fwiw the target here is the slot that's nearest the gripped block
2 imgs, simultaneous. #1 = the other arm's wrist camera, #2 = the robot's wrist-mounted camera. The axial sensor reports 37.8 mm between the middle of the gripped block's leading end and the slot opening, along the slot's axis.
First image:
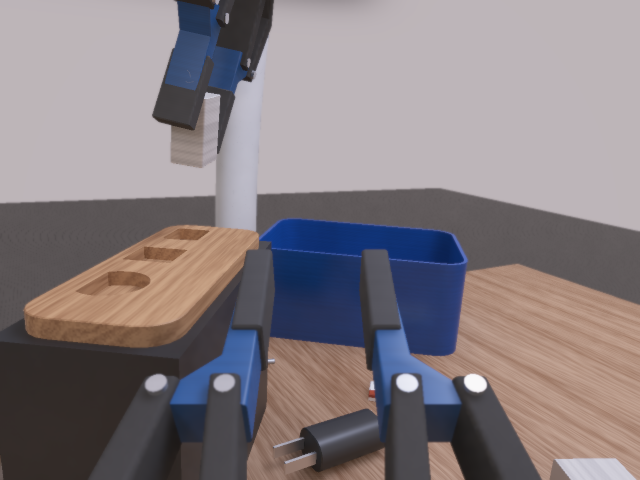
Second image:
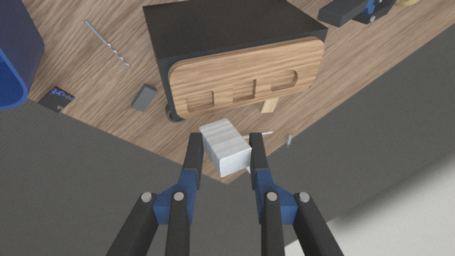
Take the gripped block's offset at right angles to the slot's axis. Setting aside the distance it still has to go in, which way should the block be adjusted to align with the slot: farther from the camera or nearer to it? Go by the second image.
Farther
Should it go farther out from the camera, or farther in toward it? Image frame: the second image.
Farther out from the camera, 3.8 mm.
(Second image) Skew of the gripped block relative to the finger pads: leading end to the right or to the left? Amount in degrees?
left, 27°
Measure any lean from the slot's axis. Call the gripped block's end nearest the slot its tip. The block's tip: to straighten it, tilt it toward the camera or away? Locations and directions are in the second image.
Toward, by 4°.
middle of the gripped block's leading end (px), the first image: [194, 160]
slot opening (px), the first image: [187, 234]
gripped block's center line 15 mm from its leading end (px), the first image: [195, 130]
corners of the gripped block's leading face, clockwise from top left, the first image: [169, 162], [187, 153], [217, 159], [201, 168]
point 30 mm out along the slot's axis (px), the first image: [186, 176]
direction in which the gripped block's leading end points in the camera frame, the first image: [-0.14, 0.92, 0.37]
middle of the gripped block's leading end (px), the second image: [214, 131]
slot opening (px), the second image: [200, 102]
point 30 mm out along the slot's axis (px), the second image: [211, 127]
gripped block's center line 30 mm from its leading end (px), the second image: [234, 160]
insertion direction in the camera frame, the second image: [-0.34, -0.68, 0.65]
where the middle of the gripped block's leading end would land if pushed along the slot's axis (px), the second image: [199, 98]
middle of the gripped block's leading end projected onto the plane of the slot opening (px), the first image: [194, 234]
